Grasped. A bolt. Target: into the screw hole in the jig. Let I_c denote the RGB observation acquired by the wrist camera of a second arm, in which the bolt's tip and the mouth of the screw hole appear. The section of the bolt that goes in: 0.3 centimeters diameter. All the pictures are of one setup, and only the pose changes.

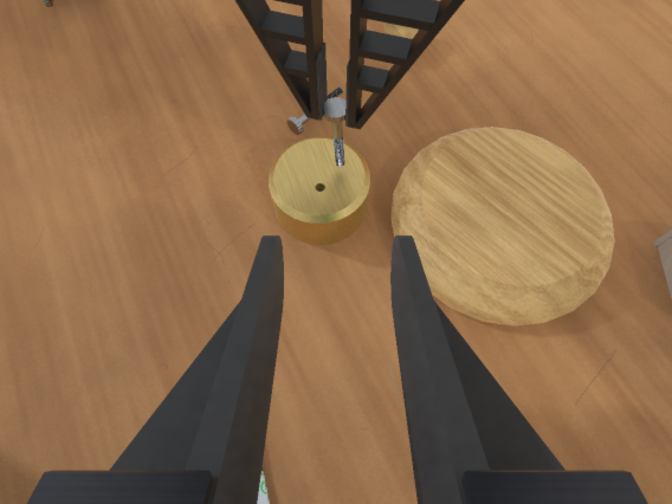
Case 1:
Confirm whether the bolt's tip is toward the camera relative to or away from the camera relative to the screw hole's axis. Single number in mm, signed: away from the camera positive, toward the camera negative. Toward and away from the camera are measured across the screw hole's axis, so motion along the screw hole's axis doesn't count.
+6.6
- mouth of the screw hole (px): (320, 187)

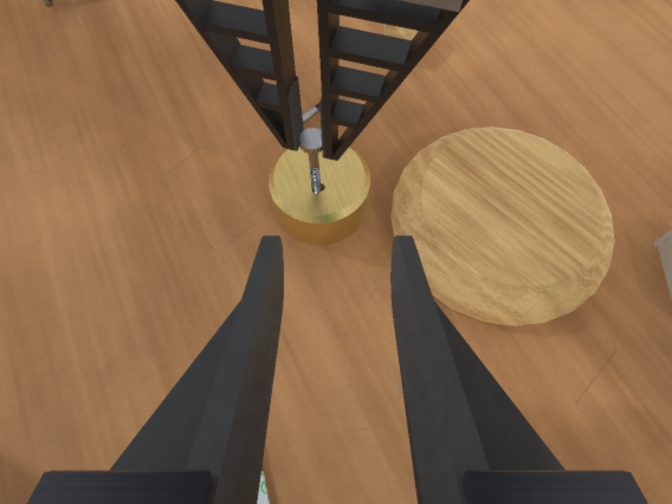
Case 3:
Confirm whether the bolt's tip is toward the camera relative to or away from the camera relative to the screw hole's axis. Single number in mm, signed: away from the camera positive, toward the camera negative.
-2.3
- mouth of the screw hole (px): (320, 187)

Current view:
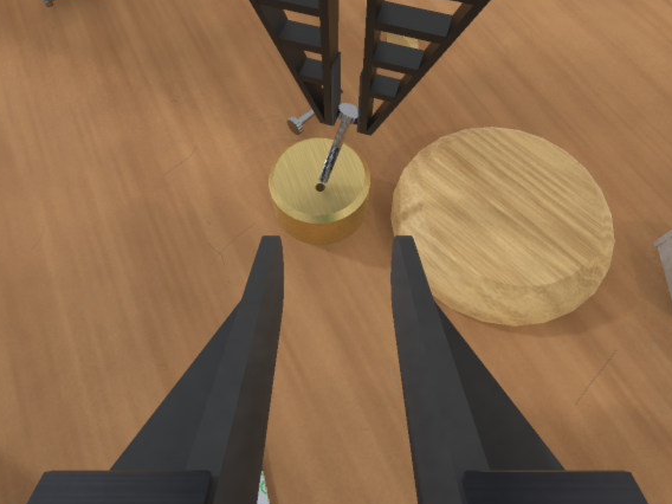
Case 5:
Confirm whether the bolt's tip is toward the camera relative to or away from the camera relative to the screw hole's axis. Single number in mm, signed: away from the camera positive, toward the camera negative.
+0.9
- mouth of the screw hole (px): (320, 187)

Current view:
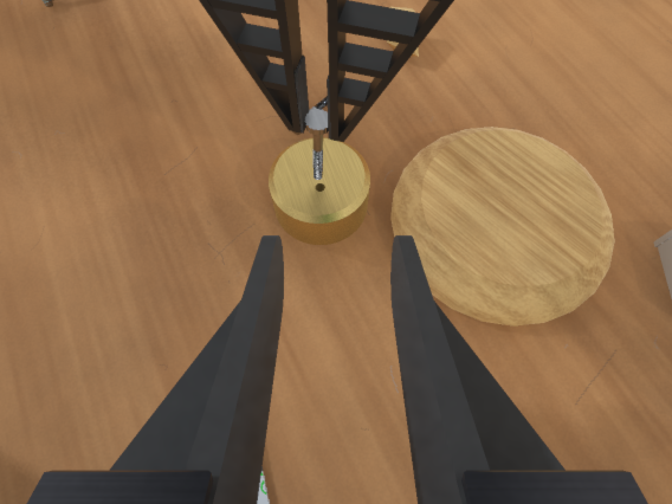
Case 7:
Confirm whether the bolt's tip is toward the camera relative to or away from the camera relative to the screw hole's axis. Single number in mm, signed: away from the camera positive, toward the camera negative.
+1.3
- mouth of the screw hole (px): (320, 187)

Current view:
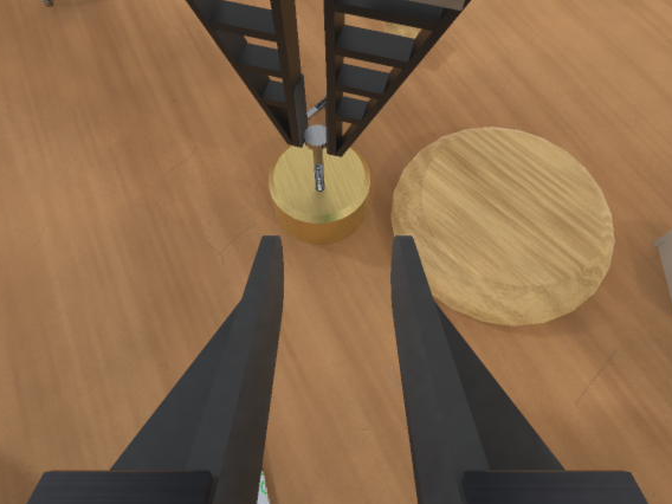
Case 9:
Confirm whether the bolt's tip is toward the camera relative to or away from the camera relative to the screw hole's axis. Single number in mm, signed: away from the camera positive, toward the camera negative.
0.0
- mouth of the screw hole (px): (320, 187)

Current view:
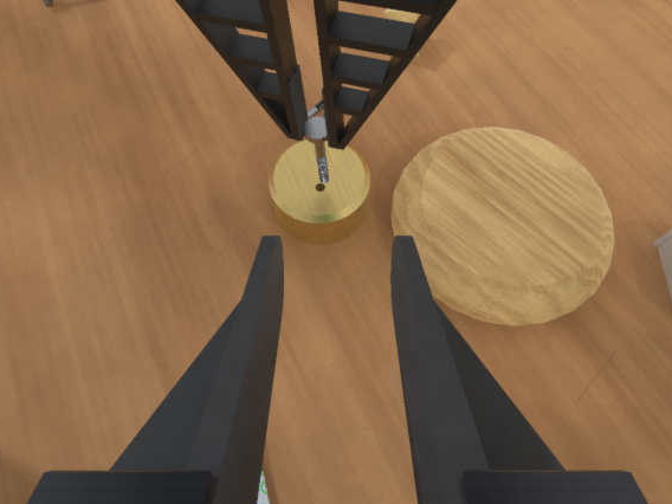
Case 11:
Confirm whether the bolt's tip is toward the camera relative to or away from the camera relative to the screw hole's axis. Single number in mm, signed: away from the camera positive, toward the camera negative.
-0.8
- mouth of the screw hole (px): (320, 187)

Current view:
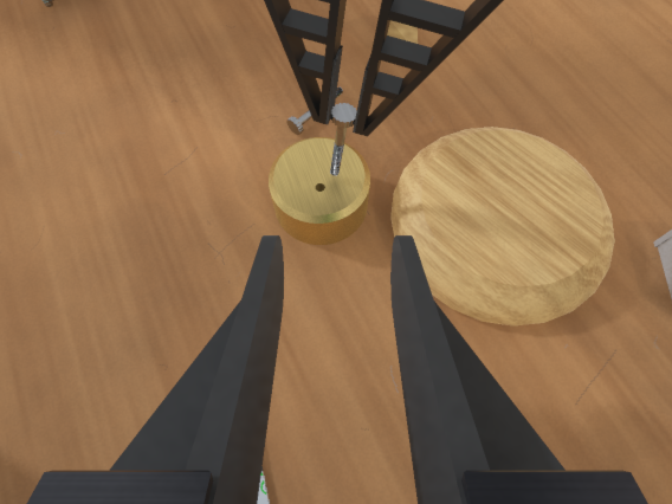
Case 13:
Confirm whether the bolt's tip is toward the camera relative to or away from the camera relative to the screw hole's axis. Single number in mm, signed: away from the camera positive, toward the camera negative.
+3.6
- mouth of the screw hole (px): (320, 187)

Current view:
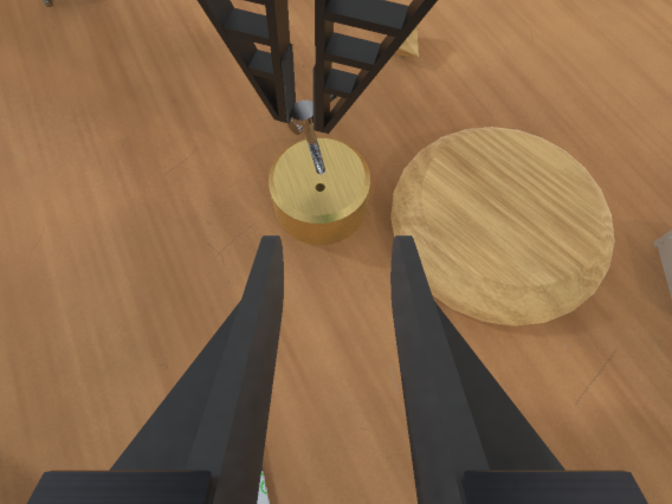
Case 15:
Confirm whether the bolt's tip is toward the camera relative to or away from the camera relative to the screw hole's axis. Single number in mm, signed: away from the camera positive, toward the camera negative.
+1.6
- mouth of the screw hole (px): (320, 187)
